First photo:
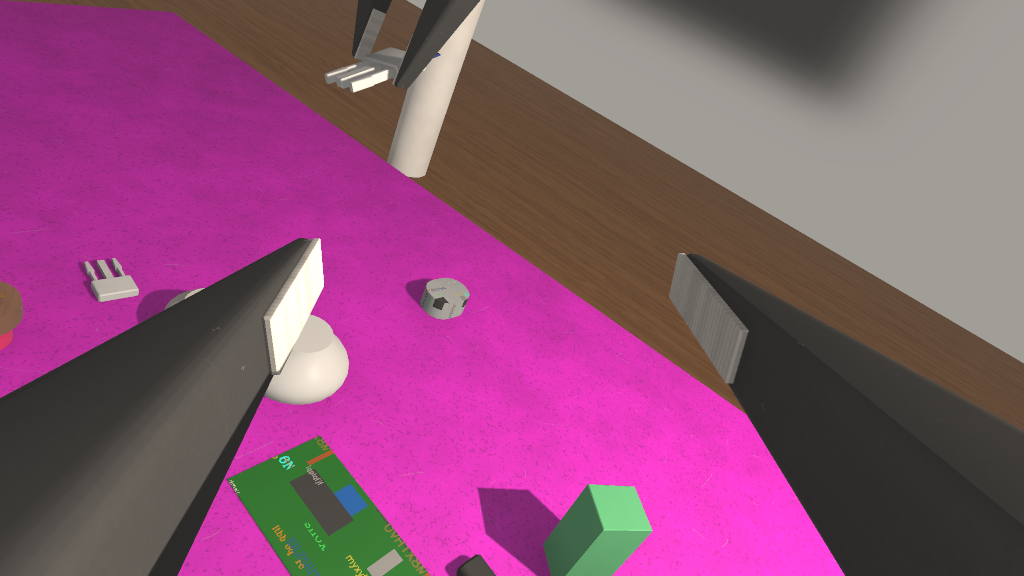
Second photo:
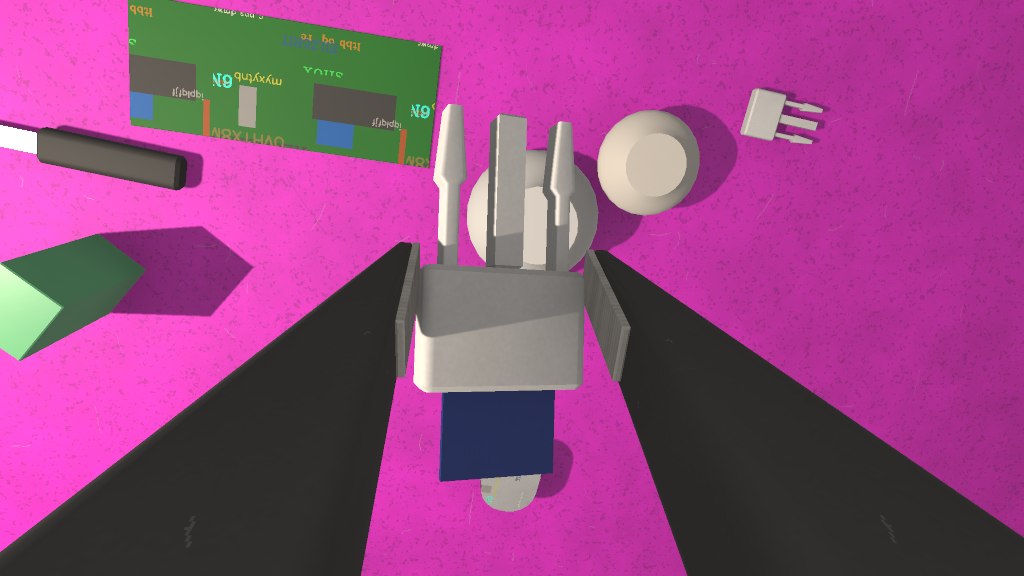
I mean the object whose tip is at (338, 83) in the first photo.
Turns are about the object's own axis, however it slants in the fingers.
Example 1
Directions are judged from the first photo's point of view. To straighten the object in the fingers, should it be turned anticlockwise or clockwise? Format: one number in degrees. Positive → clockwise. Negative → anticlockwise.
15
